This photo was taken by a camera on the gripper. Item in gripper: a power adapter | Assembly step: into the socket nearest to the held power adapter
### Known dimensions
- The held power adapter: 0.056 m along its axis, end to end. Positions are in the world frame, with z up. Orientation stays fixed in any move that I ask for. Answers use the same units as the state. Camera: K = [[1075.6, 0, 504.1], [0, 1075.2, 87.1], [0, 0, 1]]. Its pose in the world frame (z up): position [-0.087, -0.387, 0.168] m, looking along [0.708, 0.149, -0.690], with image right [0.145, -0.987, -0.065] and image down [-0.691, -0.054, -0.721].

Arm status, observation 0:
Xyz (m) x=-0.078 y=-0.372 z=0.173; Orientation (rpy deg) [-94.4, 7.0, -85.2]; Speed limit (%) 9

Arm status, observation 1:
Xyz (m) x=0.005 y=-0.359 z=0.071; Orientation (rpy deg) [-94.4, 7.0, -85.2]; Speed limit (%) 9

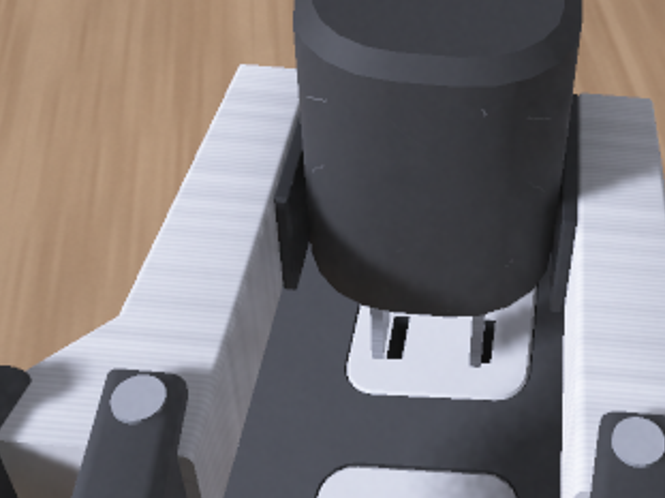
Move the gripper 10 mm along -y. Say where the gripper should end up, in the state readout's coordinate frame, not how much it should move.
x=0.005 y=-0.369 z=0.071
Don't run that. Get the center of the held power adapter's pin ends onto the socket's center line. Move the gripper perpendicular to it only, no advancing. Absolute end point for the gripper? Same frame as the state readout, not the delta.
x=0.012 y=-0.358 z=0.071
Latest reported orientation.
[-94.4, 7.0, -85.2]
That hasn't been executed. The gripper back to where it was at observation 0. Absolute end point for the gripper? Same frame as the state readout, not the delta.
x=-0.078 y=-0.372 z=0.173
